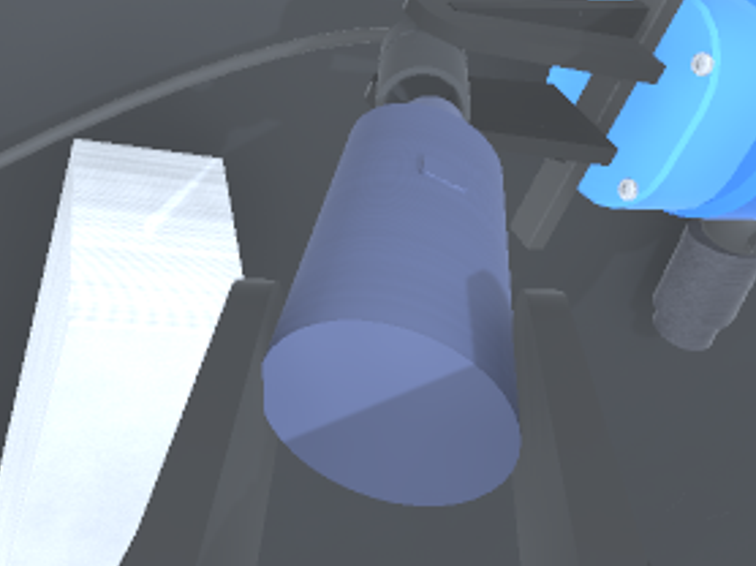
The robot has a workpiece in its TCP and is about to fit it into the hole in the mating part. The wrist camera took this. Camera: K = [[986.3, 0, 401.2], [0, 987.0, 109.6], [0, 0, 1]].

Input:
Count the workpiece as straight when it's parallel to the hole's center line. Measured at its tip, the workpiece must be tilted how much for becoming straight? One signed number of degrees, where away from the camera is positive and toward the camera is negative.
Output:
-8°
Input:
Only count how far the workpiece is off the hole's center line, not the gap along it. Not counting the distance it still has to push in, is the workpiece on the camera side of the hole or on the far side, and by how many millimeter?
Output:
On the camera side, 0.9 mm.
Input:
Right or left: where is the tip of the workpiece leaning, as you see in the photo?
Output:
right
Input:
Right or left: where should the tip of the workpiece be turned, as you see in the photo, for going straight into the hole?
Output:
left
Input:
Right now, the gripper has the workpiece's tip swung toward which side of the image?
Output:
Right
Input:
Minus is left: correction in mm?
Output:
-1.3 mm
